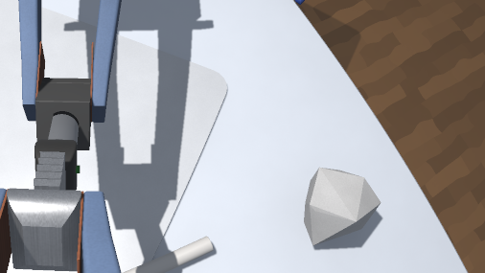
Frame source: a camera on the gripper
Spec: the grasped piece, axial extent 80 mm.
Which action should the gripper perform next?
It's lined up and straight, so guide it straight in.
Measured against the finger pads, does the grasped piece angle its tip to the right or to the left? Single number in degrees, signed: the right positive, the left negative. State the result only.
0
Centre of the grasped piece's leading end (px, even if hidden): [62, 128]
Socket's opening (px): [62, 126]
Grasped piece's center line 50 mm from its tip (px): [52, 191]
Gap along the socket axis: 2 mm
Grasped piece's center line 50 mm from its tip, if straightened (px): [52, 191]
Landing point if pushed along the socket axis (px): [62, 126]
